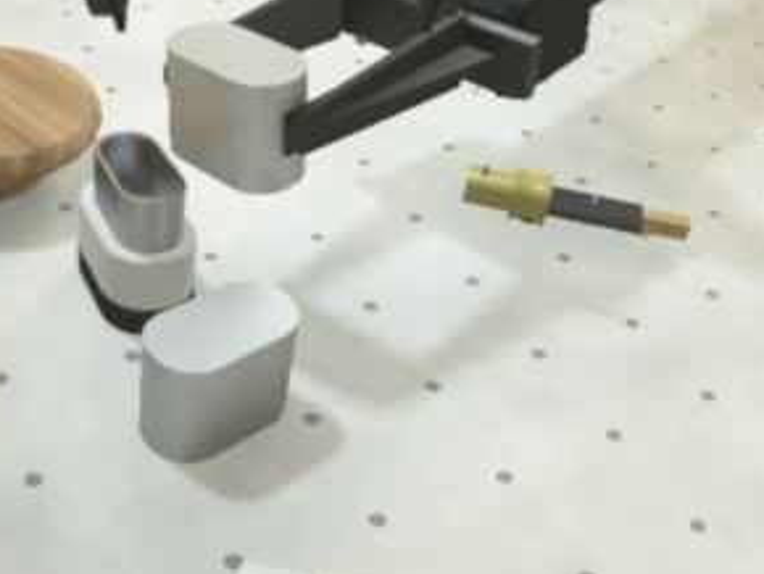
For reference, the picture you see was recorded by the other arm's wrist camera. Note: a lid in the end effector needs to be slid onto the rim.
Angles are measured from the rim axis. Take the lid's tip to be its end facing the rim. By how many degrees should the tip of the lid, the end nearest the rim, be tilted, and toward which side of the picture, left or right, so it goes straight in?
5° to the left
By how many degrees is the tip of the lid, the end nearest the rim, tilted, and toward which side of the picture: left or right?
5° to the right
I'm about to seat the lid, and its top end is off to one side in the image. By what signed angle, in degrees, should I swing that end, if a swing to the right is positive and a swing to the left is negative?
5°
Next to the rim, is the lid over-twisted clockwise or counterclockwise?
counterclockwise
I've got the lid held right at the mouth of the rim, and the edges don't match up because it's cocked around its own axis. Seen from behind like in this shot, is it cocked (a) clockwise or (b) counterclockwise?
b
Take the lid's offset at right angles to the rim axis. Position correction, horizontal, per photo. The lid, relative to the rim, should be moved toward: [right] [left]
Left
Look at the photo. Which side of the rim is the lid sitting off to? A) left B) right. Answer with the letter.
B
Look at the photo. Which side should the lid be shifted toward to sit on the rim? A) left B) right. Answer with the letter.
A
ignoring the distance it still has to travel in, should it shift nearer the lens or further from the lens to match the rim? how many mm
further from the lens, 2.4 mm
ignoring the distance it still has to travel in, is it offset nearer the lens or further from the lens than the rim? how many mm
nearer the lens, 2.4 mm
